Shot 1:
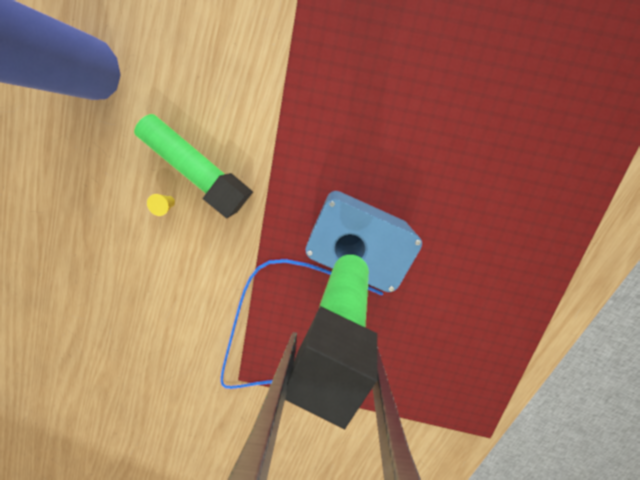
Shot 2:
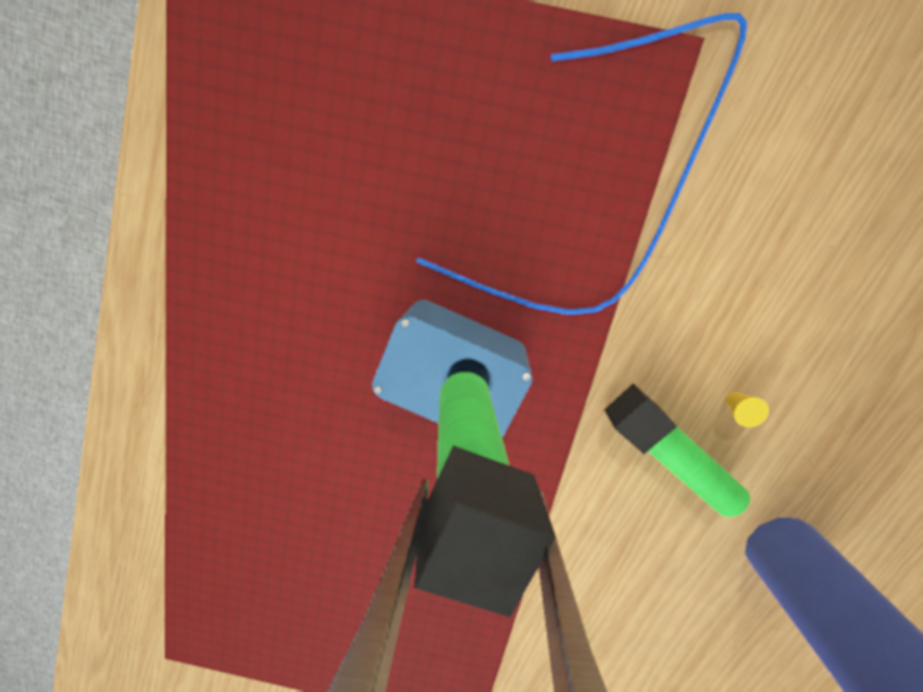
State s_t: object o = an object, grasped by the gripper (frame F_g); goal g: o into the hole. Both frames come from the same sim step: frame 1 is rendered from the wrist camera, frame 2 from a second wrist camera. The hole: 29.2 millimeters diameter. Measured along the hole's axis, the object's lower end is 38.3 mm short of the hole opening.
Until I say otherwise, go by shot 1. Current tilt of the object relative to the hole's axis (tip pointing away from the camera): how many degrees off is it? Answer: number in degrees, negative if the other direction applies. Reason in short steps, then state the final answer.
Tip at (350, 271)
50 mm back along its center line: (344, 302)
If it were straight, that would be at (353, 302)
The difference has a component of 0.2 px away from the camera
At about 1.38 px/mm, that's 0.2 / 1.38 = 0.1 mm
Its tail end leans asin(0.1 / 50) = 0° that way
Final answer: 0
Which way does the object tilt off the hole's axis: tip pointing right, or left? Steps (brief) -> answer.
Tip at (350, 271)
50 mm back along its center line: (344, 302)
If it were straight, that would be at (353, 302)
The difference has a component of 8.7 px left
At about 1.54 px/mm, that's 8.7 / 1.54 = 5.6 mm
Its tail end leans asin(5.6 / 50) = 6° that way, so its tip points right
Final answer: right
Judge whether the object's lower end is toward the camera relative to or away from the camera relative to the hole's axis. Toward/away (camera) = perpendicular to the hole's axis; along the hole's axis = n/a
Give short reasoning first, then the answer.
Shot 1: tip at (350, 271), hole at (349, 249)
Shot 2: tip at (464, 396), hole at (468, 380)
Let g be the gap along the axis, d the offset away from shot 1's camera, and s the offset to the right in shot 1
s ≈ -0.6 mm
In shot 1 it looks 17.8 mm out along the axis: 0.33 g + 0.94 d = 17.8
In shot 2 it looks 9.3 mm out along the axis: 0.38 g - 0.9 d + 0.22 s = 9.3
Solving: g = 38.0 mm, d = 5.6 mm
Final answer: away
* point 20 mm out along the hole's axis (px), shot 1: (350, 257)
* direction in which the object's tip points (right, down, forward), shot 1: [0.19, -0.29, 0.94]
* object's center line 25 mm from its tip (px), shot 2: (466, 415)
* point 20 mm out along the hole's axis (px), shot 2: (466, 392)
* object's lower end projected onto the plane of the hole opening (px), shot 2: (468, 372)
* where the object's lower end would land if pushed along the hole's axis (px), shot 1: (349, 255)
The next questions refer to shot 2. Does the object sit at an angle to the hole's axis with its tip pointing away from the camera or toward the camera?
away
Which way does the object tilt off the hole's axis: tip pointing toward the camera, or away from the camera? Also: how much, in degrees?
away, 2 degrees
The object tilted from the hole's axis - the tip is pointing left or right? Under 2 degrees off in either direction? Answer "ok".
left
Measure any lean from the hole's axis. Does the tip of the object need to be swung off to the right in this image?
Yes.
